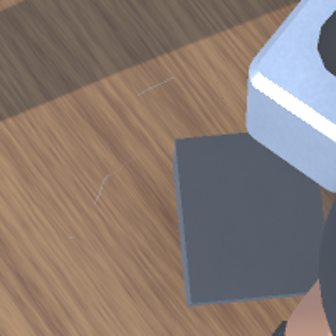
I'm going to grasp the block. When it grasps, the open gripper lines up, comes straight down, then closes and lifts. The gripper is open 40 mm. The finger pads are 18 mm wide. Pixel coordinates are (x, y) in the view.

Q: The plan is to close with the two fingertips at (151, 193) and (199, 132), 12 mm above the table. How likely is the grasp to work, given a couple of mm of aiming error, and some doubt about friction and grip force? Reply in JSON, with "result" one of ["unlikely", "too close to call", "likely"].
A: {"result": "unlikely"}
